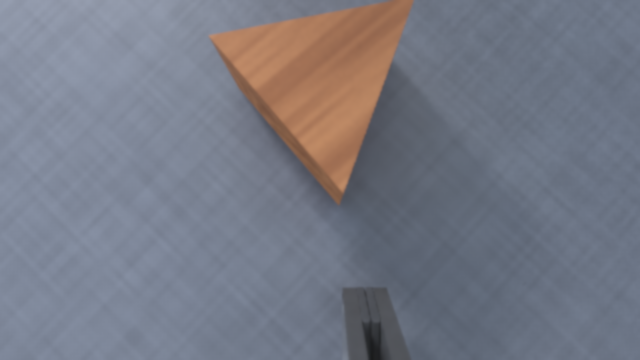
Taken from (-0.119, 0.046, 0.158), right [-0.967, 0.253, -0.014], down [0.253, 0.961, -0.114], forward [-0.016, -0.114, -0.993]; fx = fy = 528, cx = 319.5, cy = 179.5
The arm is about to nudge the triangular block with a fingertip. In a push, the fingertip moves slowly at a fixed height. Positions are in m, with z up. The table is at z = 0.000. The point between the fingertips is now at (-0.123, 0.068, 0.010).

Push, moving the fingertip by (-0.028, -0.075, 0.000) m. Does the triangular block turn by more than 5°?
Yes.

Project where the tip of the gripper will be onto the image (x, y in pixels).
(390, 37)

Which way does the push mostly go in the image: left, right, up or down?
up
